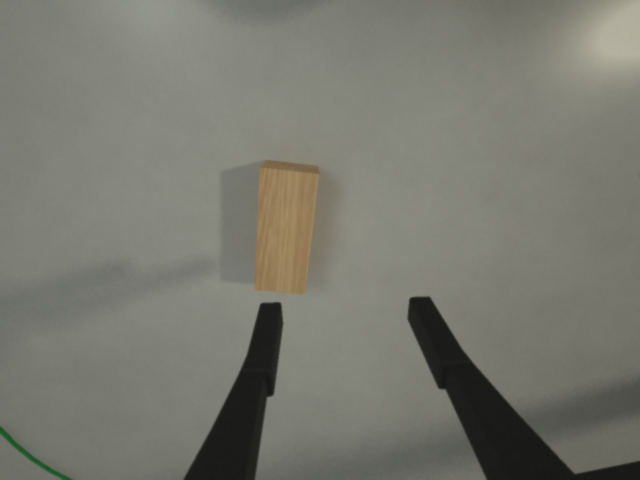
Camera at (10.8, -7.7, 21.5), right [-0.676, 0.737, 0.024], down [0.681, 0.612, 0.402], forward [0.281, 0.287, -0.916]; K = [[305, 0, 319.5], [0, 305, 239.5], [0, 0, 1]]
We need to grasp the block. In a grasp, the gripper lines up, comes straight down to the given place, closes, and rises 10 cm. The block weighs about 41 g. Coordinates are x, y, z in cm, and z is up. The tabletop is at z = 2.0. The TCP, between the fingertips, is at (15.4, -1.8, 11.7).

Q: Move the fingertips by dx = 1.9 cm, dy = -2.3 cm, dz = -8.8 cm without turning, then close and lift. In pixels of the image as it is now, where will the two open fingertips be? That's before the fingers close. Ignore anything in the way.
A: (248, 227) and (324, 224)

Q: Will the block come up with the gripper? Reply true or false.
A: true
